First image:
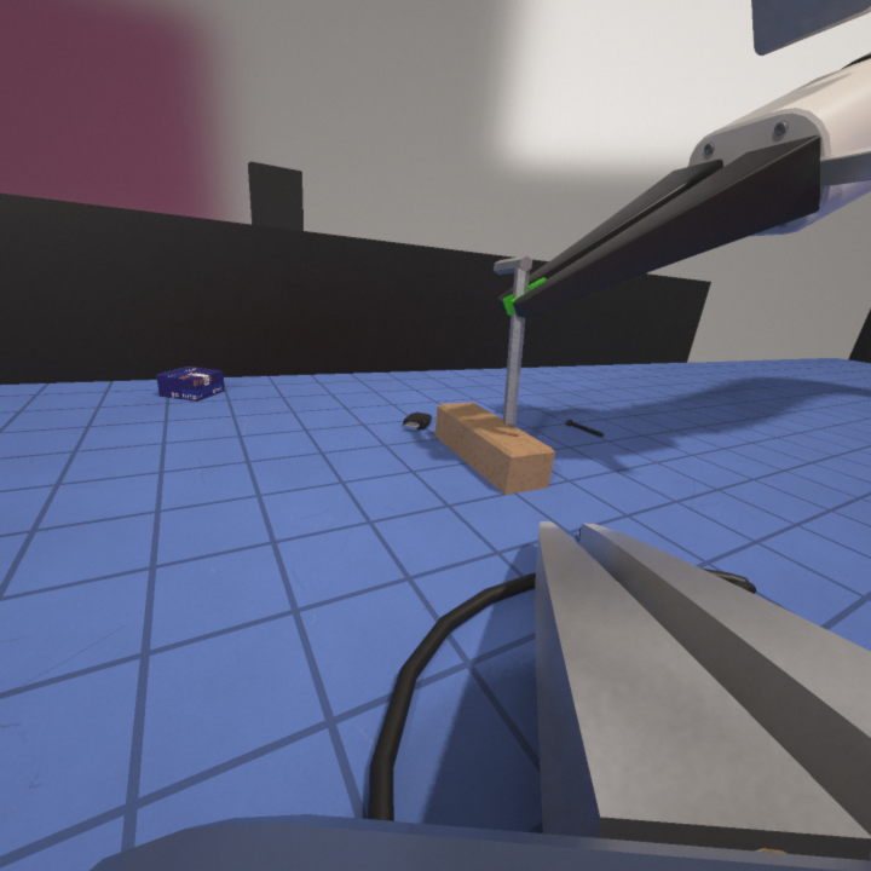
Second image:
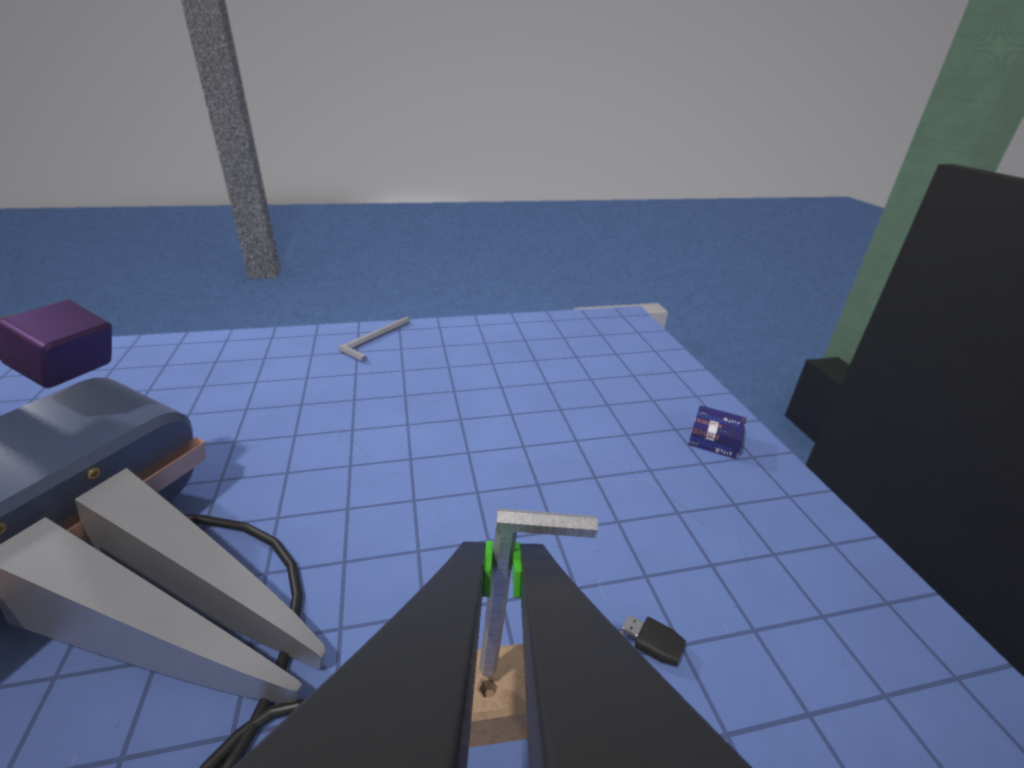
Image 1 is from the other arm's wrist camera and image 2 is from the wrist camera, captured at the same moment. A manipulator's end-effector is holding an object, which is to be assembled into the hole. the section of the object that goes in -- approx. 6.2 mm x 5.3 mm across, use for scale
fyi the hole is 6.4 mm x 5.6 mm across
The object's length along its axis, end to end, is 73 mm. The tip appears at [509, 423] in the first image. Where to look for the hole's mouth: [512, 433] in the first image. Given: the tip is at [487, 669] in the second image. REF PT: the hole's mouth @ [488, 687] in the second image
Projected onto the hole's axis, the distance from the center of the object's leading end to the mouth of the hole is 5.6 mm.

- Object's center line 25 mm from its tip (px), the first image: [513, 370]
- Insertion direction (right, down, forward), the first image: [-0.08, 0.93, 0.37]
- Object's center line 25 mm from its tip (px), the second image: [494, 623]
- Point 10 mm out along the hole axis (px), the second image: [488, 671]
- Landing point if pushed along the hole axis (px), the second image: [487, 678]
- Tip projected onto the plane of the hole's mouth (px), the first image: [507, 434]

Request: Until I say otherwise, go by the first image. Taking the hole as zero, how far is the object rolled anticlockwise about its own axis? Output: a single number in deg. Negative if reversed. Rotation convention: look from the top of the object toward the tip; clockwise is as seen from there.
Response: -9.1

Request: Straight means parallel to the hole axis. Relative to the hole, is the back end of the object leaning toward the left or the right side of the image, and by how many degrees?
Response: Toward the left side, 3.7 degrees

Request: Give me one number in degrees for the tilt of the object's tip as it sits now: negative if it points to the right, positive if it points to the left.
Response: -3.7°

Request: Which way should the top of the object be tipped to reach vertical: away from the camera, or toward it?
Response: toward

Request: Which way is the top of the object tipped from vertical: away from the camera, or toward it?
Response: away

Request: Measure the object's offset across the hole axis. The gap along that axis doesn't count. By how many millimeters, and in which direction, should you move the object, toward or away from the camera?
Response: 1.7 mm away from the camera

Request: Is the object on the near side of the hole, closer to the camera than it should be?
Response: Yes
